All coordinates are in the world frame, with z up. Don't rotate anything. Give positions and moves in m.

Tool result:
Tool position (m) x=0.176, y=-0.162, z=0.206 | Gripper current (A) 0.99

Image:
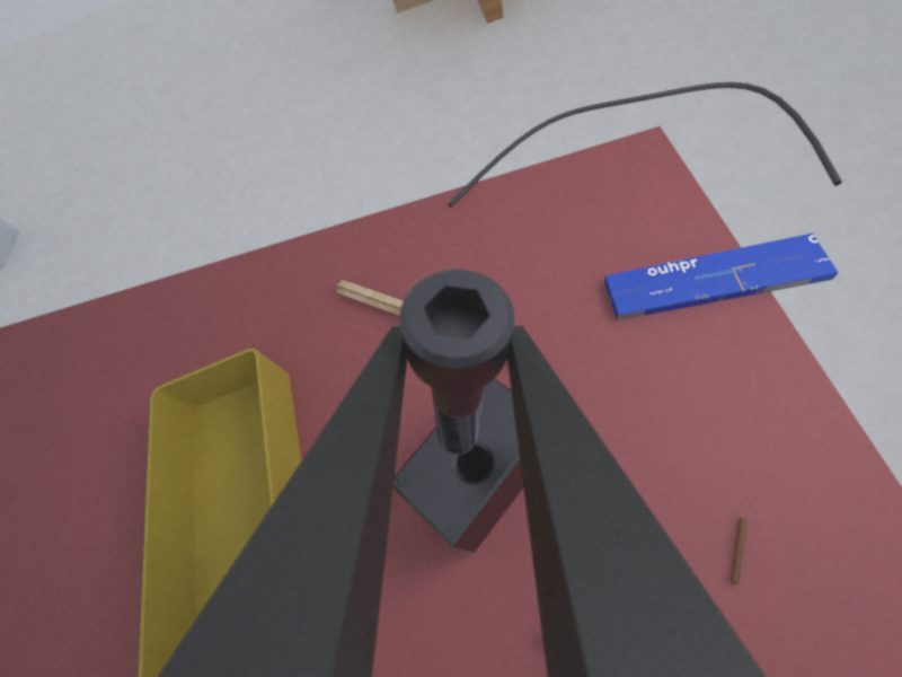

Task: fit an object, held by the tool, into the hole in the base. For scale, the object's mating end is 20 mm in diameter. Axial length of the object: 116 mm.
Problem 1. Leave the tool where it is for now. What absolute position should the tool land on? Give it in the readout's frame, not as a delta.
x=0.176, y=-0.162, z=0.206
